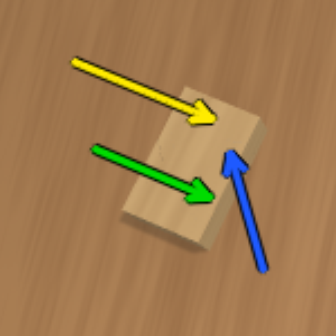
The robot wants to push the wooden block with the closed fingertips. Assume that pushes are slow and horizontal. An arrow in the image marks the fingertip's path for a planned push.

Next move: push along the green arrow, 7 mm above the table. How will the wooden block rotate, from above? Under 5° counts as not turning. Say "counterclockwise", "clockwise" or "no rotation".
counterclockwise
